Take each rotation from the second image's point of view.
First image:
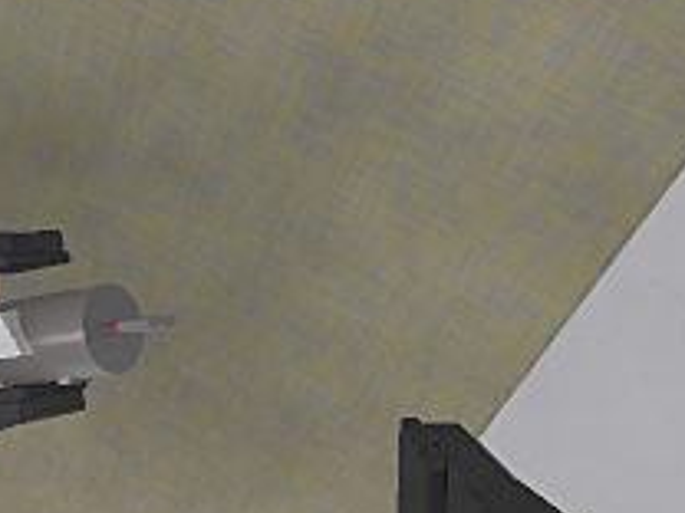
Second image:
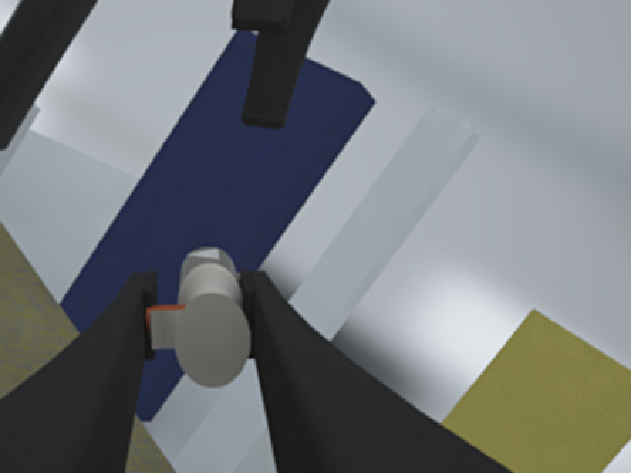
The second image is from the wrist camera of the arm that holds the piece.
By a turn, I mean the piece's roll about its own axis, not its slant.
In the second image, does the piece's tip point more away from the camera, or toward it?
away
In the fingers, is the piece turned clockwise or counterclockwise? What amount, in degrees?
counterclockwise, 1°
